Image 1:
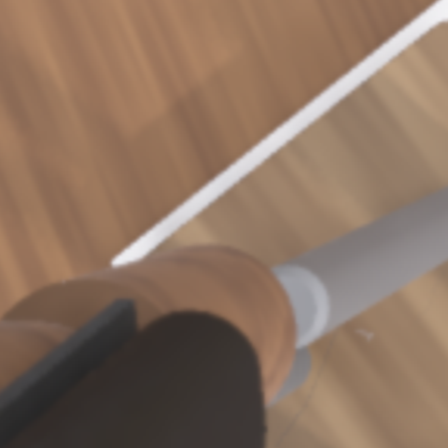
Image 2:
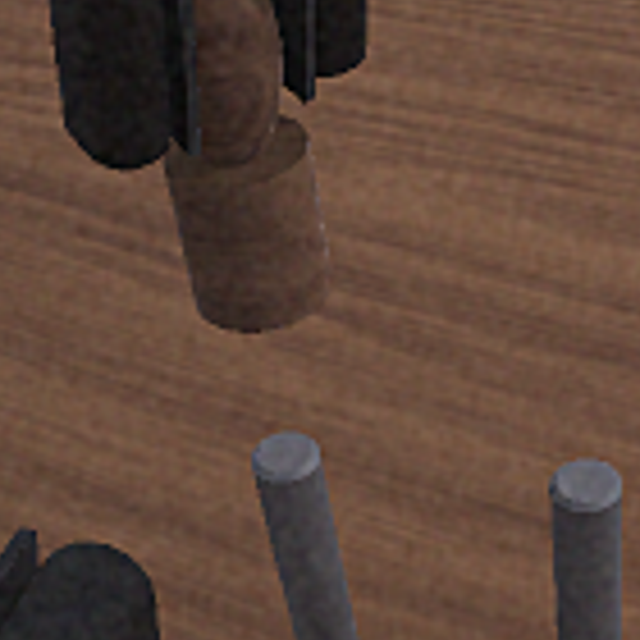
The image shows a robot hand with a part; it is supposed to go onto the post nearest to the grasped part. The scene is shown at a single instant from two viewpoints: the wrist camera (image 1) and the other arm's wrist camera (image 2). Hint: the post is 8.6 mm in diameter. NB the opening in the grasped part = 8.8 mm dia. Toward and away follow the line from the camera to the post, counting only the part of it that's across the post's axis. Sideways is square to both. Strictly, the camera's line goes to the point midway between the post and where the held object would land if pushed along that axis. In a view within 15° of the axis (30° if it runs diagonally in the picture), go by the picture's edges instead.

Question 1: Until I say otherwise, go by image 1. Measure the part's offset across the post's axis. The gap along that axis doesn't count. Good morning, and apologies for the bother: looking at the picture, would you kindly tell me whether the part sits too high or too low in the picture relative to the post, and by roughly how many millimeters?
Too high, by 1 mm

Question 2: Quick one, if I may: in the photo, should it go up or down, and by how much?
Down, 1 mm

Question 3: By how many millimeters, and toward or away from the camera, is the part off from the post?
4 mm toward the camera.
